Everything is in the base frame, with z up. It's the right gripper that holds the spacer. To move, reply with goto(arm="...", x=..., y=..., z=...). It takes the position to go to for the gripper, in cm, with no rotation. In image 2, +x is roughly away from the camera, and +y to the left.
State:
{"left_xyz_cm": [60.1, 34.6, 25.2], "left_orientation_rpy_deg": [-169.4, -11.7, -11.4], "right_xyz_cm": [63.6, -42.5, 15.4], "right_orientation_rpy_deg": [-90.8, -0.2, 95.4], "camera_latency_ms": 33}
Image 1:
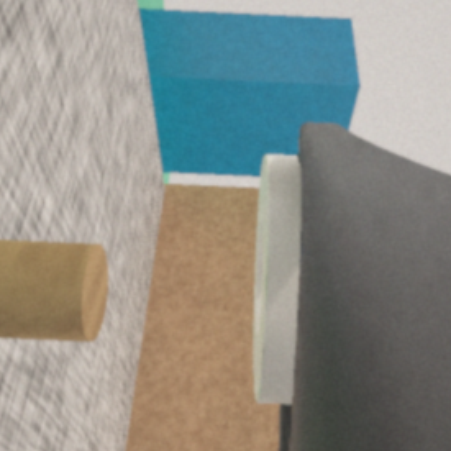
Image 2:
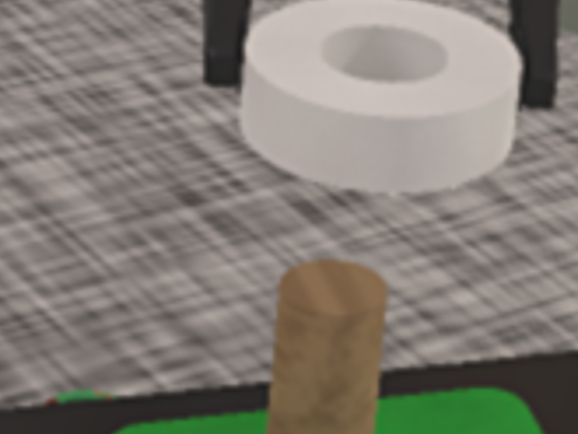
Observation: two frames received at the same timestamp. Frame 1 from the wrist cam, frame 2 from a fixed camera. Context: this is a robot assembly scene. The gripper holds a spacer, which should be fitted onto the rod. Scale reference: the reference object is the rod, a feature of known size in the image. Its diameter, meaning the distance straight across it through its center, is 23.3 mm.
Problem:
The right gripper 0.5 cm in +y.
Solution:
goto(arm="right", x=63.6, y=-42.0, z=15.4)
